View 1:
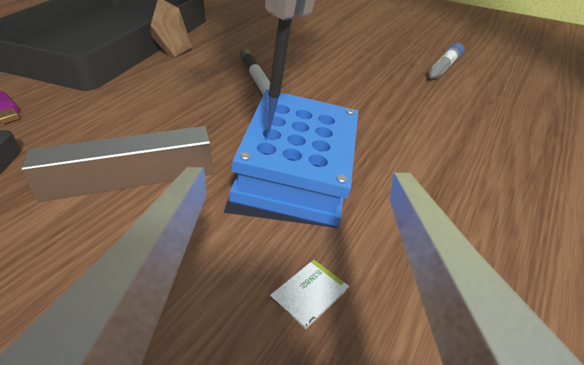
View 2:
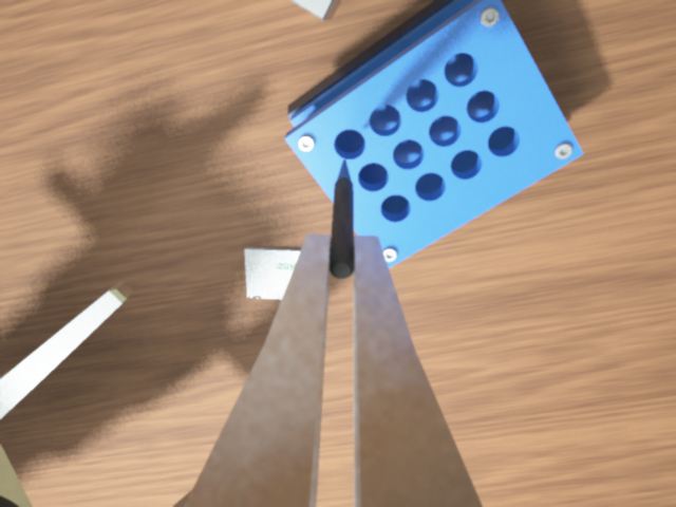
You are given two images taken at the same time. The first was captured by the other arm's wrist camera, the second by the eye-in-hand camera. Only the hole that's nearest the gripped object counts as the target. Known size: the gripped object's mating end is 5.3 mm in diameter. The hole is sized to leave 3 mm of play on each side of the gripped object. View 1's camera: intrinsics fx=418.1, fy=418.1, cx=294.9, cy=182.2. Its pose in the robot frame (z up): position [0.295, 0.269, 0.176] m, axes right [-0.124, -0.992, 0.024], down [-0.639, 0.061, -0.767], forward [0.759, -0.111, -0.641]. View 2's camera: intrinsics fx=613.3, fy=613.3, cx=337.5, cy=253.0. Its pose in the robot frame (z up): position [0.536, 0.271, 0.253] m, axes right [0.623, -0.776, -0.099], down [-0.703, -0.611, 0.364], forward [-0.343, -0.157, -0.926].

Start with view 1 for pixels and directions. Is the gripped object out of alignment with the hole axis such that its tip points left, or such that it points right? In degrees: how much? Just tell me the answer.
0 degrees
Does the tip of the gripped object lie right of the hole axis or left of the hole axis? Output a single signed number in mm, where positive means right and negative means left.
-0.2
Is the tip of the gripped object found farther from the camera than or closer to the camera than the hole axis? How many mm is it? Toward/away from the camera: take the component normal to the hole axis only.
Closer, 2.2 mm
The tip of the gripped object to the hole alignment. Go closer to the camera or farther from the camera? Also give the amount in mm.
Farther, 2.2 mm
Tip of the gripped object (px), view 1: (268, 131)
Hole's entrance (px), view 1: (266, 148)
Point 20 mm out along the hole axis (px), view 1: (270, 119)
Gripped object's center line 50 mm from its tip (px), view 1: (281, 44)
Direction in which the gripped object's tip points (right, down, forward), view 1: [-0.16, 0.74, 0.65]
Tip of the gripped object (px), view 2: (344, 160)
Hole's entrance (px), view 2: (349, 144)
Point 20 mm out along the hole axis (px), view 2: (349, 163)
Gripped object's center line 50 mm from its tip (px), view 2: (342, 224)
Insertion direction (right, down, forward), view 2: [0.02, -0.47, 0.88]
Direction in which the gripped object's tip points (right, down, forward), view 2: [0.02, -0.47, 0.88]
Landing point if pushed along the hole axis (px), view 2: (344, 148)
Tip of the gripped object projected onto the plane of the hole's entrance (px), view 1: (265, 150)
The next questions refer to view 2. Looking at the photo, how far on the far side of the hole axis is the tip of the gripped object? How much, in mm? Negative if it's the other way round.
1.4
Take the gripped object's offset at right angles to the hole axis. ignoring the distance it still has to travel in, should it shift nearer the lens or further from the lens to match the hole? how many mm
nearer the lens, 1.4 mm
